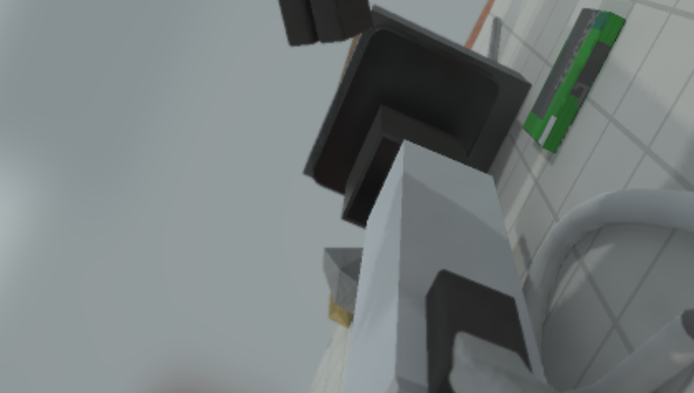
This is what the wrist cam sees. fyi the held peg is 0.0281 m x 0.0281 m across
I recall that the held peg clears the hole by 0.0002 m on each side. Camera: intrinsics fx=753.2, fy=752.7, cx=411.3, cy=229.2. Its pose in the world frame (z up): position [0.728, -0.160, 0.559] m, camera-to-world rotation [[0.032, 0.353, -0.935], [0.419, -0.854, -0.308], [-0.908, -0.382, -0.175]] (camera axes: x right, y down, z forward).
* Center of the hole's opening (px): (406, 195)
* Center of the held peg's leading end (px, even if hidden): (428, 197)
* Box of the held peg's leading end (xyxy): [372, 143, 486, 248]
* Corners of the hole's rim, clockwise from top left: (382, 136), (467, 173), (427, 251), (346, 217)
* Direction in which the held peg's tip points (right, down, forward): [0.00, -0.42, 0.91]
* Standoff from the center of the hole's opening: 11.6 mm
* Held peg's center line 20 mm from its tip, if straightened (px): (432, 220)
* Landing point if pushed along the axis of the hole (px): (426, 185)
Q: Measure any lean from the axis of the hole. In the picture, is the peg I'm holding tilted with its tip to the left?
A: No
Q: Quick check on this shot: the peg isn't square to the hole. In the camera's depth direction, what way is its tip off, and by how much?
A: Toward the camera, 4.0°
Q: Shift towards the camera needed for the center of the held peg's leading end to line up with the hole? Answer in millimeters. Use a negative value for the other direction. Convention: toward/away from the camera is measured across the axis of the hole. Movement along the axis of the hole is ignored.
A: -2.3
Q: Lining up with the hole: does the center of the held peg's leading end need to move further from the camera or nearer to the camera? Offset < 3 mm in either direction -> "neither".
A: neither
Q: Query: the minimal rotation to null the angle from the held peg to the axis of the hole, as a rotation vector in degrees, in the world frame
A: [0, 0, 5]
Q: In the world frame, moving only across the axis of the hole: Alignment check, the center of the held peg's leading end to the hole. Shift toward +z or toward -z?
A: +z
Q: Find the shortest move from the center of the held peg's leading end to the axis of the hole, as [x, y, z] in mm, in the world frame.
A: [0.0, -5.5, 4.6]
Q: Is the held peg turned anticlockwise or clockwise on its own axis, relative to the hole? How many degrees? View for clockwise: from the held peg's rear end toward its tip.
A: 1.2 degrees anticlockwise
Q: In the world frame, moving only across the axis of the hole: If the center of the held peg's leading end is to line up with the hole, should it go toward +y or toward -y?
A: -y
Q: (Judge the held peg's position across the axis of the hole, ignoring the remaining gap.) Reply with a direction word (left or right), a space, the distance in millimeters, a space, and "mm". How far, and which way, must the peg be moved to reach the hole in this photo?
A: left 6.8 mm
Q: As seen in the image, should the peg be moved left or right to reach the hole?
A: Left
